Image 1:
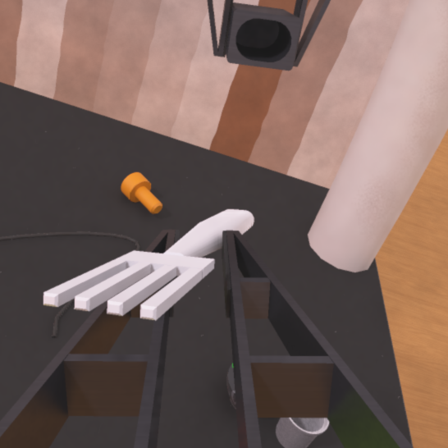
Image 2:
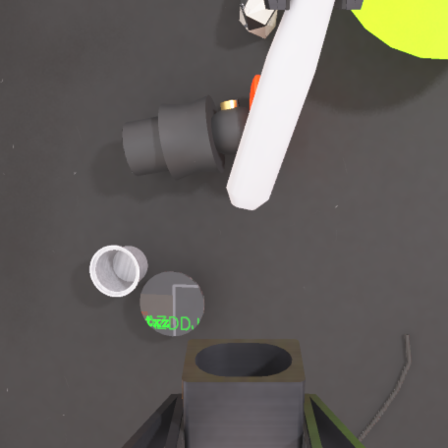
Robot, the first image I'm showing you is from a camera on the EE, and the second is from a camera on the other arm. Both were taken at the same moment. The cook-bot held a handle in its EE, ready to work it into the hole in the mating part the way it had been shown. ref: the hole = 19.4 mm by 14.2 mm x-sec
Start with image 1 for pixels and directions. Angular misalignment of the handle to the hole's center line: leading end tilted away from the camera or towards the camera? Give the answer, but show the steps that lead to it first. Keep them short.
Leading end at [239, 218]
50 mm back along its center line: [205, 239]
If it were straight, that would be at [249, 297]
The difference has a component of 59.4 px towards the camera
At about 3.21 px/mm, that's 59.4 / 3.21 = 18.5 mm
Its back end leans asin(18.5 / 50) = 22° that way, so its leading end points away from the camera
Final answer: away
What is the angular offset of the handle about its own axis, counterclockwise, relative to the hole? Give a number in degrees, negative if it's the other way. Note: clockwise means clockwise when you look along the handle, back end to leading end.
+7
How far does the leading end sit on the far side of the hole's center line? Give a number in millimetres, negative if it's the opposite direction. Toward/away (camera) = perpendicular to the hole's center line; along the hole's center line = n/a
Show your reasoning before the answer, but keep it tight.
Image 1: leading end at [239, 218], hole at [263, 40]
Image 2: leading end at [243, 204], hole at [243, 359]
Let g be the gap along the axis, d the offset away from image 1's camera, and s the offset to the right in image 1
s ≈ -24.6 mm
In image 1 it looks 43.8 mm out along the axis: 0.16 g + 0.91 d + 0.39 s = 43.8
In image 2 it looks 42.3 mm out along the axis: 0.88 g + 0.43 d - 0.19 s = 42.3
Solving: g = 15.4 mm, d = 56.0 mm
Final answer: +56.0
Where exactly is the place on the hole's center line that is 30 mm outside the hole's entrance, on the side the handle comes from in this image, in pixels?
[273, 53]
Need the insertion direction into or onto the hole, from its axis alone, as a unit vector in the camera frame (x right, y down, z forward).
[0.00, -0.36, 0.93]
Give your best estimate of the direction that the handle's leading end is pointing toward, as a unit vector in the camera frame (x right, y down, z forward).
[0.24, -0.04, 0.97]
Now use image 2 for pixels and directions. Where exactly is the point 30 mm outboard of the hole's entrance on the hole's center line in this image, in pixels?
[243, 211]
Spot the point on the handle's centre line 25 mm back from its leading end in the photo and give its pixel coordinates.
[271, 121]
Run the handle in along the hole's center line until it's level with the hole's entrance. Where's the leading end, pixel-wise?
[243, 257]
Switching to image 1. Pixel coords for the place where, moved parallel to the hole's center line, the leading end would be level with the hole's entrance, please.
[237, 200]
